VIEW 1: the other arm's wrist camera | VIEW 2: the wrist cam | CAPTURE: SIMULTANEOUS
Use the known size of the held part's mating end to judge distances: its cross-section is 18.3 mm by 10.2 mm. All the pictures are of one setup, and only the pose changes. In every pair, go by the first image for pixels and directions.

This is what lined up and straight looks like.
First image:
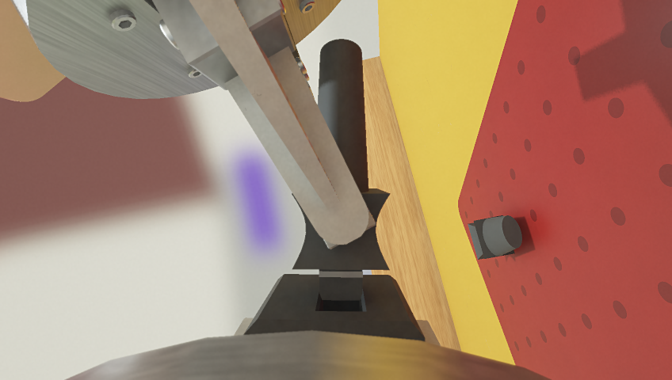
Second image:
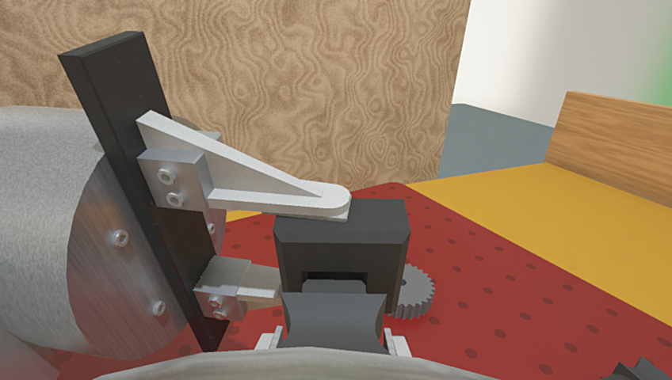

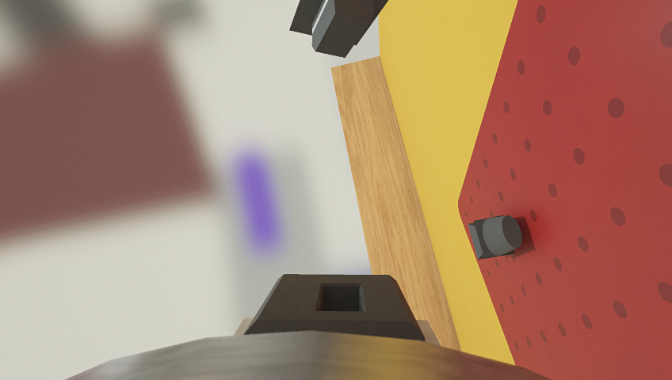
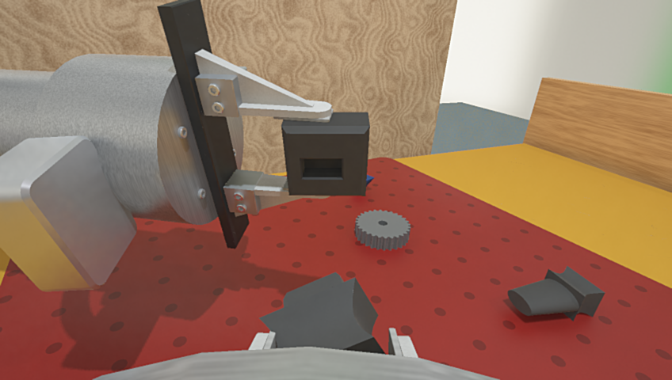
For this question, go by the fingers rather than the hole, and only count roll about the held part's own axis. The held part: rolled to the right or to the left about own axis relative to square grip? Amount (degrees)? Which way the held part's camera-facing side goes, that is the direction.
right, 22 deg
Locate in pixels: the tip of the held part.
(340, 38)
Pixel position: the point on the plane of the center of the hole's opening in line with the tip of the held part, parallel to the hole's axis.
(340, 293)
